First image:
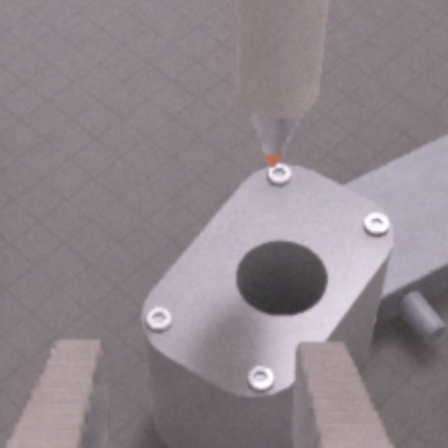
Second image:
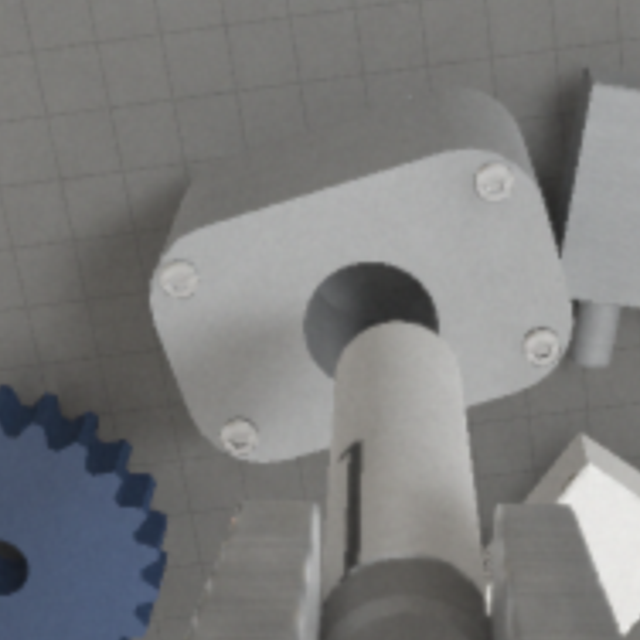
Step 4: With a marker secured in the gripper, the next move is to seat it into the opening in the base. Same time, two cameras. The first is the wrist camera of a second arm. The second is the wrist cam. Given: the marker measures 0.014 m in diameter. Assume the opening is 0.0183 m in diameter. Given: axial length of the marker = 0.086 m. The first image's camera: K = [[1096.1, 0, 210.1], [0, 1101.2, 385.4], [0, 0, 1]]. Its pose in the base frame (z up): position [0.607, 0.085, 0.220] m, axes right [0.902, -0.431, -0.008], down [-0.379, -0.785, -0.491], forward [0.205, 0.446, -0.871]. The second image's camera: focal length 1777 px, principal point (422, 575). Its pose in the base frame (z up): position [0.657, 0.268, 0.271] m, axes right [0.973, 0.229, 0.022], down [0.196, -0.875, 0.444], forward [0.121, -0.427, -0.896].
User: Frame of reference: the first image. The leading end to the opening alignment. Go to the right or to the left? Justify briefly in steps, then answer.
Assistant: Leading end at (272, 164), opening at (281, 277)
Gap along the axis ≈ 24.1 mm
Pushed straight in, it lands at (267, 244)
Its miss has a component of 16.2 px to the left
Scale that way ≈ 4.98 px/mm
Offset = 16.2 / 4.98 = 3.3 mm
Answer: Right
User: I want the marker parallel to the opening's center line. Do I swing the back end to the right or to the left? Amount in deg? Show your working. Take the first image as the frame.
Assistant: Leading end at (272, 164)
30 mm back along its center line: (280, 39)
If it were straight, that would be at (280, 39)
The difference has a component of 0.0 px to the left
At about 6.26 px/mm, that's 0.0 / 6.26 = 0.0 mm
Its back end leans asin(0.0 / 30) = 0° that way
Answer: 0°
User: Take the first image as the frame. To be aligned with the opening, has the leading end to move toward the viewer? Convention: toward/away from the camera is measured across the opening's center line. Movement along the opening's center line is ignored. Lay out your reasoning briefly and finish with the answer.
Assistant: The first image: leading end at (272, 164), opening at (281, 277)
The second image: leading end at (396, 327), opening at (371, 327)
Let g be the gap along the axis, d the offset away from the first image's camera, and s the offset to the right in the first image
s ≈ -3.3 mm
In the first image it looks 20.4 mm out along the axis: 0.58 g + 0.82 d + 0.01 s = 20.4
In the second image it looks -0.1 mm out along the axis: 0.32 g - 0.7 d + 0.64 s = -0.1
Solving: g = 23.9 mm, d = 8.0 mm
Answer: Yes
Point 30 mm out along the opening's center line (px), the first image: (290, 178)
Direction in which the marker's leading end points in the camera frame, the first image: [0.01, 0.49, 0.87]
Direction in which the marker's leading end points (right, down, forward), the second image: [-0.02, -0.44, 0.90]
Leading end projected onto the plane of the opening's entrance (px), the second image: (394, 269)
